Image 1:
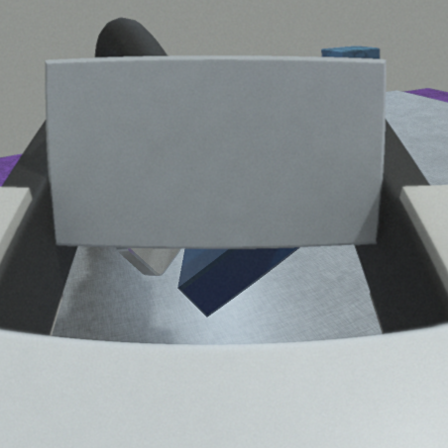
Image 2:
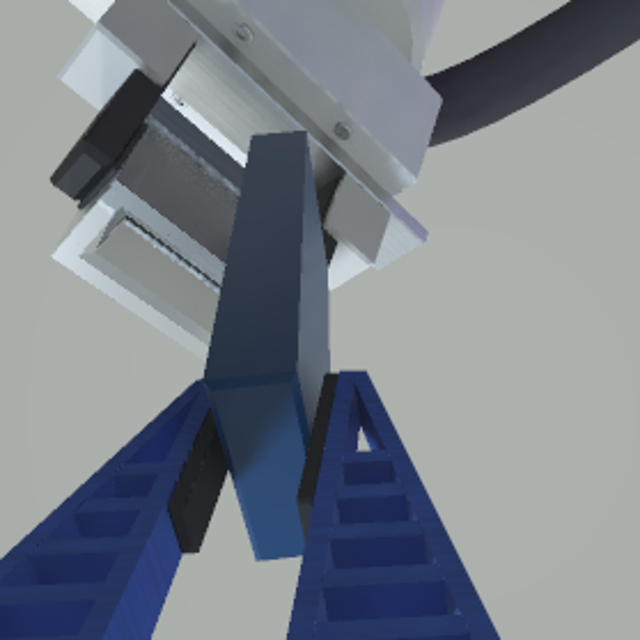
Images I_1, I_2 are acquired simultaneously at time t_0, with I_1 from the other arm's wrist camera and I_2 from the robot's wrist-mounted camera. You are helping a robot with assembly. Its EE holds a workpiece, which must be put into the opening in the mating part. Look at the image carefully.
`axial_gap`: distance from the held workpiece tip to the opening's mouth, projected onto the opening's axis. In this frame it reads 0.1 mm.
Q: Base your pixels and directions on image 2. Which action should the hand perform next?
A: Twist the workpiece 39.8 degrees anticlockwise, as seen from its tail end. Shift the workpiece 21.0 mm to the left and 25.3 mm away from the viewer. Then guide it straight in.
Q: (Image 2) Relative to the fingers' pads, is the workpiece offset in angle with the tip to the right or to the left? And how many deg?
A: 5.6 degrees left
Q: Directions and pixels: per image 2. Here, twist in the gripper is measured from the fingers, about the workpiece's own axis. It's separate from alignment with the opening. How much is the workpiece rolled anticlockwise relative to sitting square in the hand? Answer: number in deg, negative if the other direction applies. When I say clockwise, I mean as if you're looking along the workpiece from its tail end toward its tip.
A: -0.3
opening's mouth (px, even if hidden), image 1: (215, 129)
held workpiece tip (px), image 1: (243, 266)
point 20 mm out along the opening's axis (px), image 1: (215, 122)
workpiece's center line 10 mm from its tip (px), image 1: (240, 251)
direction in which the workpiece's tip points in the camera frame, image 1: [0.02, 0.12, -0.99]
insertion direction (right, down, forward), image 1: [0.02, 0.12, -0.99]
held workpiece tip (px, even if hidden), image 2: (292, 205)
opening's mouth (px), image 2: (173, 285)
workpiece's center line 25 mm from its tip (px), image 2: (288, 260)
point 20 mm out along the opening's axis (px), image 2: (159, 333)
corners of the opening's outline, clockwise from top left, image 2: (124, 218), (249, 311), (217, 343), (92, 256)
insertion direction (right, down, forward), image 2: [-0.13, -0.62, 0.77]
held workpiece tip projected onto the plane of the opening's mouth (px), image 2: (292, 205)
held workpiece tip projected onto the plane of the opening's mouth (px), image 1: (243, 267)
